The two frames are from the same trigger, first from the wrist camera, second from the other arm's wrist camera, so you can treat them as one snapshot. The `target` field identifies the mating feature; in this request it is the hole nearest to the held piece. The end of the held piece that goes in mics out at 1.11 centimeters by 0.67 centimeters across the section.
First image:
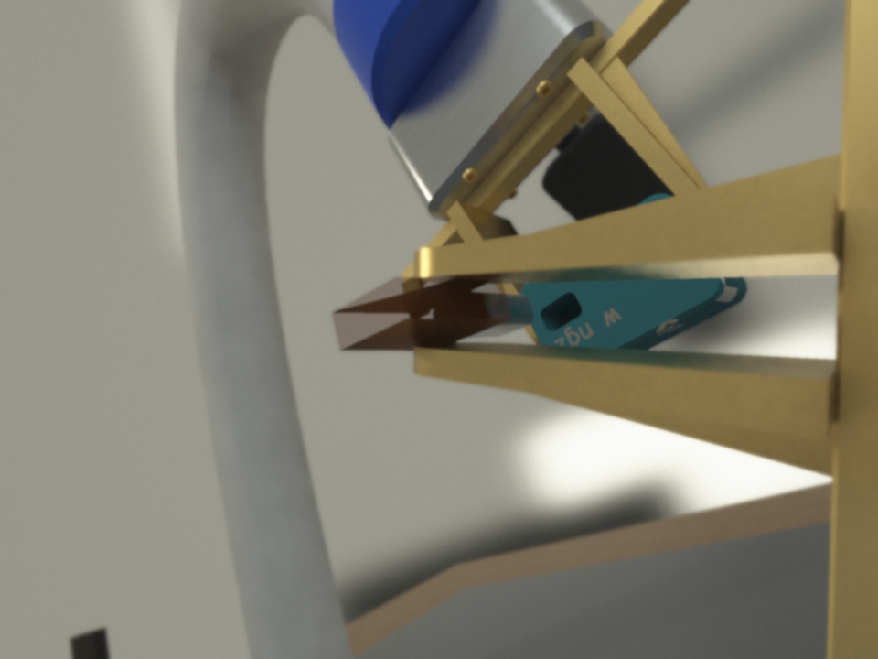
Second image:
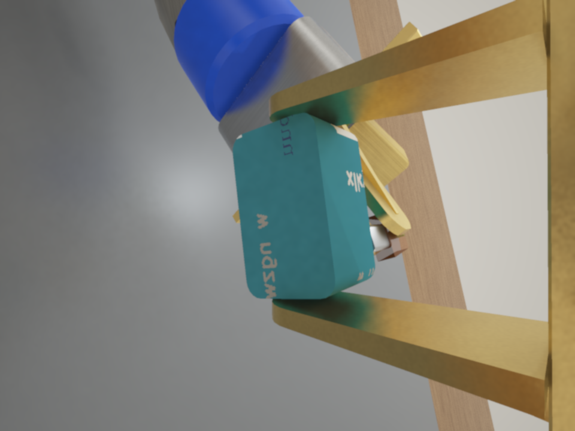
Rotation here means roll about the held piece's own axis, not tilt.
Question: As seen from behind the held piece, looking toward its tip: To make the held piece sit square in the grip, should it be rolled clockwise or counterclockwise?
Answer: Clockwise

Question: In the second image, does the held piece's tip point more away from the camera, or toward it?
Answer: Toward
